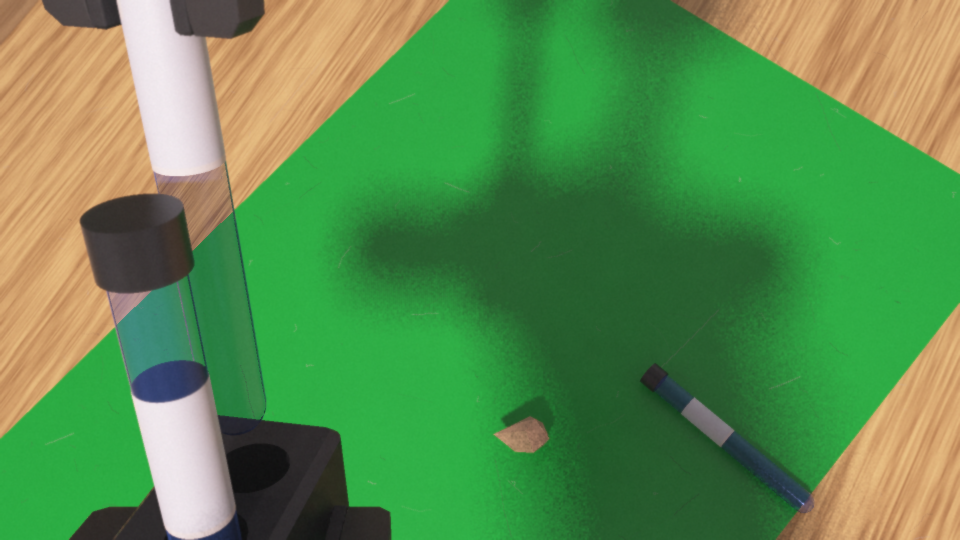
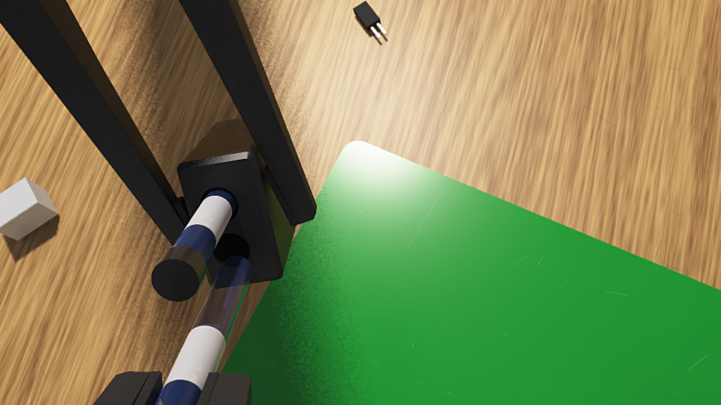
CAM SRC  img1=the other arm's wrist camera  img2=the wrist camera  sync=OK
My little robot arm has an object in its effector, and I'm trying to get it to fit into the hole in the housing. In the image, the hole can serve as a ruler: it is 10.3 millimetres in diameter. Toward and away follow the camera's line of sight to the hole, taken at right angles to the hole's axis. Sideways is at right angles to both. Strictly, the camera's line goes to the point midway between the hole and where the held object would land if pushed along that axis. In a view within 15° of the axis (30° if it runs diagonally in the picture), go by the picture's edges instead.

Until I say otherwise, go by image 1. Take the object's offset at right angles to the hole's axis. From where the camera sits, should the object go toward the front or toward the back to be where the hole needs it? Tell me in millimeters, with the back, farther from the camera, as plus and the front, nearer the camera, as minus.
-3.7 mm
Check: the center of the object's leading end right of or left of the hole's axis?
Left
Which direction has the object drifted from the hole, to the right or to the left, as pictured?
It has drifted to the left.
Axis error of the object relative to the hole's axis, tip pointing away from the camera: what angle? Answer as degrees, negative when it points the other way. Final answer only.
0.4
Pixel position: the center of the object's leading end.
(239, 428)
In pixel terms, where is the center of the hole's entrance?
(251, 467)
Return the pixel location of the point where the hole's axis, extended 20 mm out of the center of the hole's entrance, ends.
(228, 342)
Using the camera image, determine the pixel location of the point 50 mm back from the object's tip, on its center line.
(171, 67)
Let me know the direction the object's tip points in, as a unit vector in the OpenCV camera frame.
[0.03, 0.88, 0.47]
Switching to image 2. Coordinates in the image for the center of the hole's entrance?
(231, 250)
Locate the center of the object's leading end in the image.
(239, 264)
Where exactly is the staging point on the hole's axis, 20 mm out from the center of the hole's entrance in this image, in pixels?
(215, 284)
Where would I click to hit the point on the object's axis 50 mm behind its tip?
(193, 372)
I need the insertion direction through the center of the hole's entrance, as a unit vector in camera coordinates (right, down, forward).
[0.01, -0.35, 0.94]
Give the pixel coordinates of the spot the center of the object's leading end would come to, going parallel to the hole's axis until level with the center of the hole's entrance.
(242, 258)
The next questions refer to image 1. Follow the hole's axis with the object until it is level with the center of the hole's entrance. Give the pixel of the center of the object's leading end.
(244, 452)
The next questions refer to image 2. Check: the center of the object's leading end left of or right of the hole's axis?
Right
